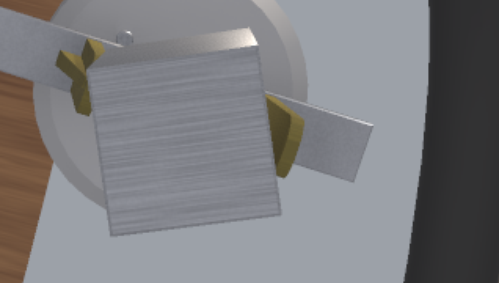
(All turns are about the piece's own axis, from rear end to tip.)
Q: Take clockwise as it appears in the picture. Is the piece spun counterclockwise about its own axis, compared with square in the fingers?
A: Yes

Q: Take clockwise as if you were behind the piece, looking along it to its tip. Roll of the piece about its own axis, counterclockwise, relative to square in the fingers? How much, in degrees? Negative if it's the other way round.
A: -26

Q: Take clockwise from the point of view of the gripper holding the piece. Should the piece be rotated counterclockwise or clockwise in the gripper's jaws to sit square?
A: Counterclockwise

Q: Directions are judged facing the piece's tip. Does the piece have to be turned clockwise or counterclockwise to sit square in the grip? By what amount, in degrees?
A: Clockwise, 26°
